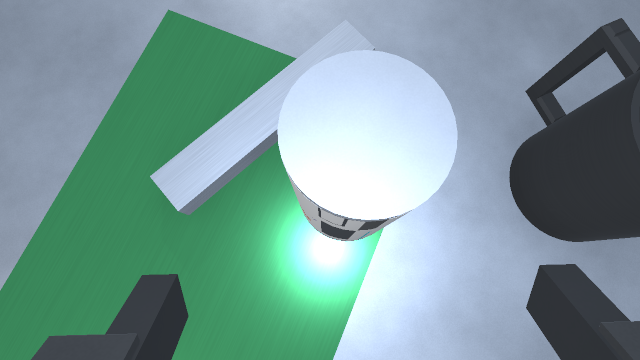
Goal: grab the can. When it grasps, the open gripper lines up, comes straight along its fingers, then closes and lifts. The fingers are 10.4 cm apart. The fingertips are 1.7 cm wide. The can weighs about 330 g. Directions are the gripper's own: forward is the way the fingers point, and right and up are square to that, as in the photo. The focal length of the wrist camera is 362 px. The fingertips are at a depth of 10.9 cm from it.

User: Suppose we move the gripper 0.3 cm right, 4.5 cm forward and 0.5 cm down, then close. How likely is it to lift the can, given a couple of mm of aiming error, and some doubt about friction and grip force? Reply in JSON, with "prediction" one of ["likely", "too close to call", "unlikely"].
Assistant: {"prediction": "unlikely"}

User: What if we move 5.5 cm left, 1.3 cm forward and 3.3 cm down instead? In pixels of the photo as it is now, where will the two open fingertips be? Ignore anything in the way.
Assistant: [66, 336] and [343, 329]

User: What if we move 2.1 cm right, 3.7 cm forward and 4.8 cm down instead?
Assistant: [278, 309] and [508, 304]

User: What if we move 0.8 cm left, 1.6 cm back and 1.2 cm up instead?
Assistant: [121, 301] and [540, 291]
